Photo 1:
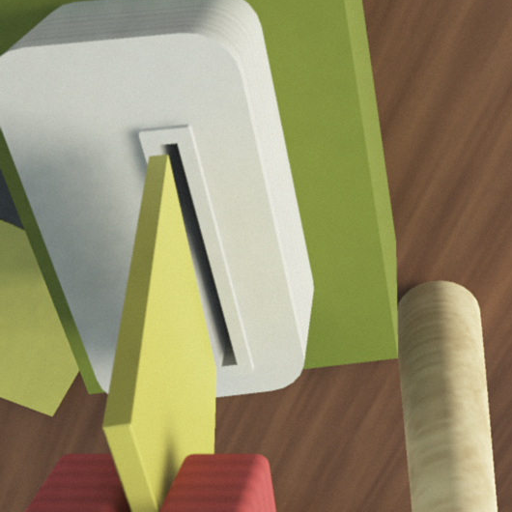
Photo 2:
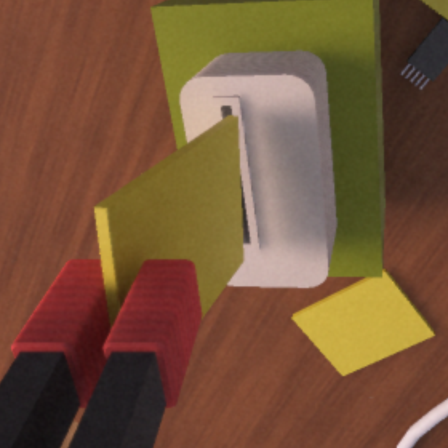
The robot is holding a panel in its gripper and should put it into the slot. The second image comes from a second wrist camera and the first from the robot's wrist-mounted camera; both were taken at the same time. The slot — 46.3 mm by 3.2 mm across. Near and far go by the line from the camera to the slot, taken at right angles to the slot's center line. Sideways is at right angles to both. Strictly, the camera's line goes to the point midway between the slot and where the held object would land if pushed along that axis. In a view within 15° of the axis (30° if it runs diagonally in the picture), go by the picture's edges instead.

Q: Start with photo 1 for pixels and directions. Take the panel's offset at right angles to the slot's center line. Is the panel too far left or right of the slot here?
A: left
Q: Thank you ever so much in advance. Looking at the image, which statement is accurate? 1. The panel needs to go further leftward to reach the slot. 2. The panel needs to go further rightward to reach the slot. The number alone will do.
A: 2
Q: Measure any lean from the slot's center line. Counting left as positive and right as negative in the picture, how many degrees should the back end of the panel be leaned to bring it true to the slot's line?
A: 9°
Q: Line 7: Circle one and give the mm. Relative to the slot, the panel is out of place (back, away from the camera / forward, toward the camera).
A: Forward, toward the camera, 1 mm
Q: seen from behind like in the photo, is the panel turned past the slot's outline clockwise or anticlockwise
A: clockwise
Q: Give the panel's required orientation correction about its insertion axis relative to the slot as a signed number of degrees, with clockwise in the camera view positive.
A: -4°
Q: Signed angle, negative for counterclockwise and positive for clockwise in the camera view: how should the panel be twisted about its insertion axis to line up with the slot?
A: -4°
